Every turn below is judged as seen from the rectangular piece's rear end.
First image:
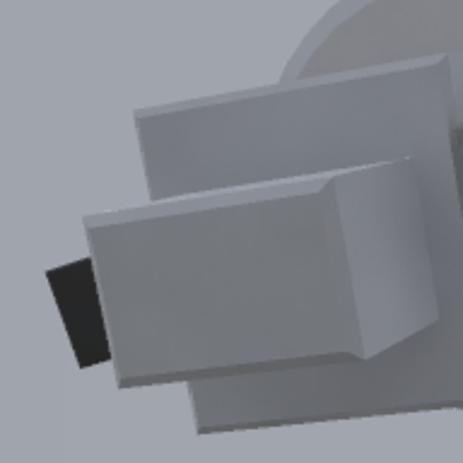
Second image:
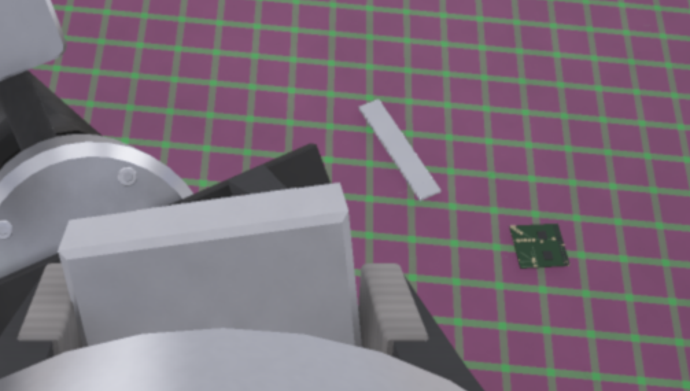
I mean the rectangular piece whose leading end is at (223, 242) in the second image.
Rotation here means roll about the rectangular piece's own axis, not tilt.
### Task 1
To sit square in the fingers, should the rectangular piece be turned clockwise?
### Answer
Yes
